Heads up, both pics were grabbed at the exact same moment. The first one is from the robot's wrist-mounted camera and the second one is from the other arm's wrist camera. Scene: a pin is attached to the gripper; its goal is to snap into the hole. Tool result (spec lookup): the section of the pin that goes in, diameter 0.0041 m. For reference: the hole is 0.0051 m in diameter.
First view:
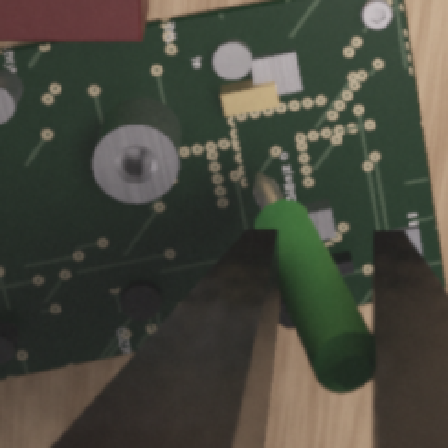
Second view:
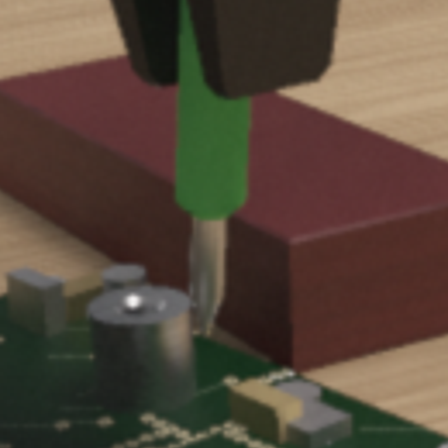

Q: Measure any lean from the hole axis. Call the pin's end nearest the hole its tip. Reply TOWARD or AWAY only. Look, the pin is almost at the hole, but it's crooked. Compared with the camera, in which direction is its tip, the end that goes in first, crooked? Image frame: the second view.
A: AWAY
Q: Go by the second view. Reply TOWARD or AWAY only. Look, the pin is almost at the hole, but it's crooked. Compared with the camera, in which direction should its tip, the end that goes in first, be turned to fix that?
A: TOWARD
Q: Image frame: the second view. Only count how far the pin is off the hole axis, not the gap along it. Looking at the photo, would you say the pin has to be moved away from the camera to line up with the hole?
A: Yes
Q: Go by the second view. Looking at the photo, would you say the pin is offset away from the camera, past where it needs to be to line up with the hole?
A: No
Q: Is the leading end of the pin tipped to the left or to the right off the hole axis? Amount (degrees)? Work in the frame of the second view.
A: left, 4°
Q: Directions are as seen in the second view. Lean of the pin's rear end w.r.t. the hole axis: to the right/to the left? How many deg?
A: right, 4°
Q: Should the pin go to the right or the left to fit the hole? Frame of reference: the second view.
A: It should go to the left.
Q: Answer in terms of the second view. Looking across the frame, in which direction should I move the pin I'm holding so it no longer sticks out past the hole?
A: To the left.
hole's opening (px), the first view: (136, 164)
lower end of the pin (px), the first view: (258, 174)
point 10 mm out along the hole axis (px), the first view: (131, 189)
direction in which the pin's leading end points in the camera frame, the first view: [-0.29, -0.28, 0.91]
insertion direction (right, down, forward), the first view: [-0.14, -0.29, 0.95]
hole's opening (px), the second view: (139, 305)
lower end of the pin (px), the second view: (204, 335)
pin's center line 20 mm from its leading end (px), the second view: (210, 194)
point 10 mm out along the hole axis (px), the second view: (135, 236)
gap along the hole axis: 0.0026 m
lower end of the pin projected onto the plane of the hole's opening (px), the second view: (205, 354)
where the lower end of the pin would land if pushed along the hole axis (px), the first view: (258, 168)
